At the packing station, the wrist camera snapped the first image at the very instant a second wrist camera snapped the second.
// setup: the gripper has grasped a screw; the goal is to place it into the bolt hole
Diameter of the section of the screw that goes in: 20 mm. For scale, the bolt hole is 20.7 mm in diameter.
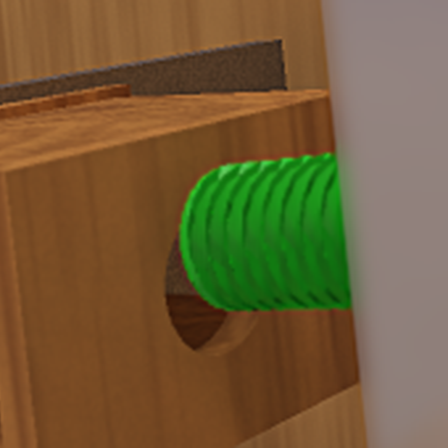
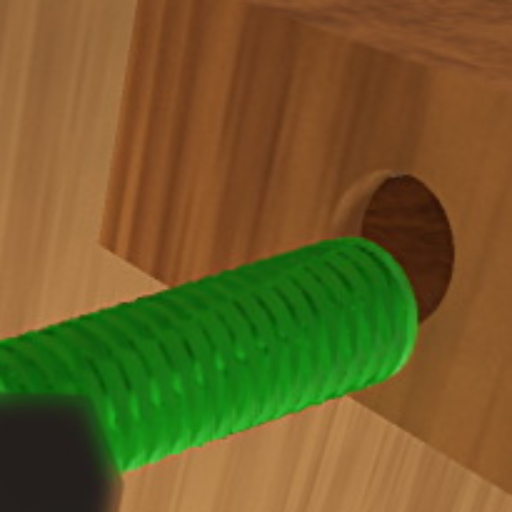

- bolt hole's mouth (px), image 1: (218, 278)
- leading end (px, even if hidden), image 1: (230, 237)
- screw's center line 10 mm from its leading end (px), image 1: (286, 234)
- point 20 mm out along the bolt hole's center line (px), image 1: (335, 283)
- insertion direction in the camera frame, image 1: [-0.86, 0.05, 0.50]
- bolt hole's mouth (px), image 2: (387, 251)
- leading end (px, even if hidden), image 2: (359, 309)
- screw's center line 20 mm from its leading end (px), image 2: (239, 348)
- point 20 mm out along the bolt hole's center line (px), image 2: (267, 274)
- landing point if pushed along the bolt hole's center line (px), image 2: (388, 303)
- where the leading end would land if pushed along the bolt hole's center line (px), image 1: (202, 237)
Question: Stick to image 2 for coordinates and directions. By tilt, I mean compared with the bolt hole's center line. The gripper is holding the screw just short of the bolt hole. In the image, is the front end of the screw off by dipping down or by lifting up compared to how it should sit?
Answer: up
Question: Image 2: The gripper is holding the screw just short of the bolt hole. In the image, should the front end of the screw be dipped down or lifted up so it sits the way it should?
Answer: down
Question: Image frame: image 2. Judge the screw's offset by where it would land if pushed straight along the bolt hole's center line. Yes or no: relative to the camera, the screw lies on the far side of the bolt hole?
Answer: Yes
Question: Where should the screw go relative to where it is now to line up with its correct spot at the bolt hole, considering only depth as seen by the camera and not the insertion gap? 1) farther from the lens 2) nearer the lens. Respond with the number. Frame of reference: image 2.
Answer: 2
